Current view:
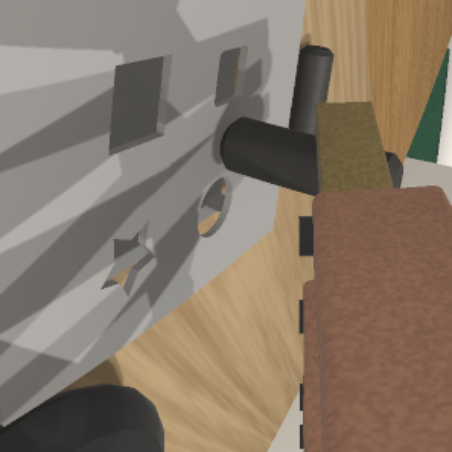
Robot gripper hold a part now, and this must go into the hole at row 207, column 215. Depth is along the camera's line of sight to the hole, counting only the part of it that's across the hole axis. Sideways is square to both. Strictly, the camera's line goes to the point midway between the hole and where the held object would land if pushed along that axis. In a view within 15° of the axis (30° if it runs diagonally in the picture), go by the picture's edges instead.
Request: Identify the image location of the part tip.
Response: (230,141)
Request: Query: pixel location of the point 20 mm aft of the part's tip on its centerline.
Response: (319,166)
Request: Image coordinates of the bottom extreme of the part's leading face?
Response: (223,159)
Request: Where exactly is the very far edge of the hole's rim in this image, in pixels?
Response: (228,210)
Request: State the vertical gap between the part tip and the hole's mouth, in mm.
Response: 1.5 mm
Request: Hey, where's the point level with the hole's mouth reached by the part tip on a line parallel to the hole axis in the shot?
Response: (224,139)
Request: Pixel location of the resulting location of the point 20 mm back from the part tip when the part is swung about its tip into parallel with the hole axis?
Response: (319,167)
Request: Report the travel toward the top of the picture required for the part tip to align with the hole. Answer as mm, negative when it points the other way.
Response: -14.6
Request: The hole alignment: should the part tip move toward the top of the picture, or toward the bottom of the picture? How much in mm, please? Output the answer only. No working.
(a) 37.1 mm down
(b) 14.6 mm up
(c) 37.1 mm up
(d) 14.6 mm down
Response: d
